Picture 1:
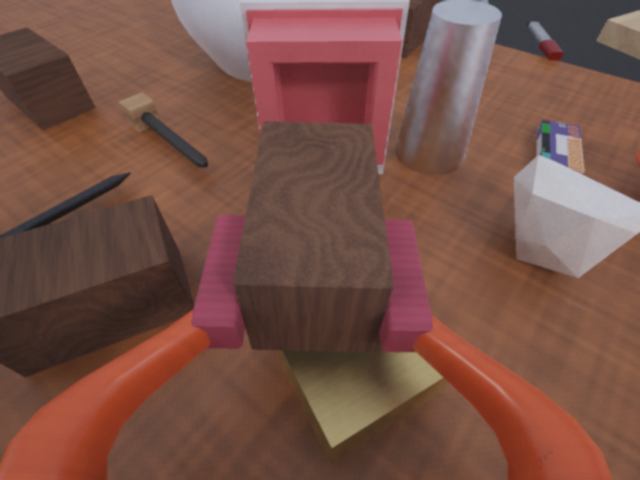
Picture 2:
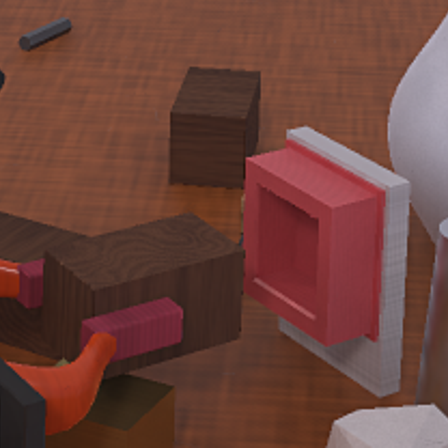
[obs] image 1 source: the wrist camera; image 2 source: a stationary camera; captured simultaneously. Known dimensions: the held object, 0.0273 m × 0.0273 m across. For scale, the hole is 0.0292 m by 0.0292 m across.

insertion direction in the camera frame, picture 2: [0.81, -0.10, 0.57]
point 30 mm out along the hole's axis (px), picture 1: [323, 174]
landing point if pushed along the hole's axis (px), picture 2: [280, 256]
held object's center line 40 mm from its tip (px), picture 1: [313, 286]
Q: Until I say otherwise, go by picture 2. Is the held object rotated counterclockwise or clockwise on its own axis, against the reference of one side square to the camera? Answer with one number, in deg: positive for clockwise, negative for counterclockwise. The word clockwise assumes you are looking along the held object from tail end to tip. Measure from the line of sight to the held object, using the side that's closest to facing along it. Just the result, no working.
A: +32
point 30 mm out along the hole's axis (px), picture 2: [198, 274]
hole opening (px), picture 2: [285, 250]
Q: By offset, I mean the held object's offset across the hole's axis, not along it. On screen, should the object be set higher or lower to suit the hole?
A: higher
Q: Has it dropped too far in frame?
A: Yes
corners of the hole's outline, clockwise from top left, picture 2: [257, 186], [317, 221], [313, 317], [254, 278]
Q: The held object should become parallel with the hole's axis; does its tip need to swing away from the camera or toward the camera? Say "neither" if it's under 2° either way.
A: neither
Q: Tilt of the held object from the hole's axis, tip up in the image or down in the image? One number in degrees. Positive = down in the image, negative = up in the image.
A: 0
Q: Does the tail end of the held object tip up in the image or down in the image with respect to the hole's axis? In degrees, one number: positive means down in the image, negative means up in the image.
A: 0
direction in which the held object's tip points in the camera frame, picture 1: [0.01, -0.77, 0.64]
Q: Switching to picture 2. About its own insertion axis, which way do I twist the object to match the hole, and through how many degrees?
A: Counterclockwise, through 2 degrees.
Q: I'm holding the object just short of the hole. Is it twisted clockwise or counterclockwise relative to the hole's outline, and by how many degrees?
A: Clockwise, 2 degrees.
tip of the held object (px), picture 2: [216, 274]
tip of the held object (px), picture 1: [316, 164]
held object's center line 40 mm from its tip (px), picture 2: [94, 307]
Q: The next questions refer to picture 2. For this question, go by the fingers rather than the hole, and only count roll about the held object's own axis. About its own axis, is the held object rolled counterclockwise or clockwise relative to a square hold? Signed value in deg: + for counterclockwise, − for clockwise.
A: 0
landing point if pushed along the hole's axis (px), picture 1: [317, 119]
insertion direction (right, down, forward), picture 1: [0.01, -0.77, 0.64]
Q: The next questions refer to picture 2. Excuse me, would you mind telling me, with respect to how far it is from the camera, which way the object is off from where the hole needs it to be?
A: Too far from the camera
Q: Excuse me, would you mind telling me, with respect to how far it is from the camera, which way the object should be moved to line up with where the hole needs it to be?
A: Nearer the camera
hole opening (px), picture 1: [324, 111]
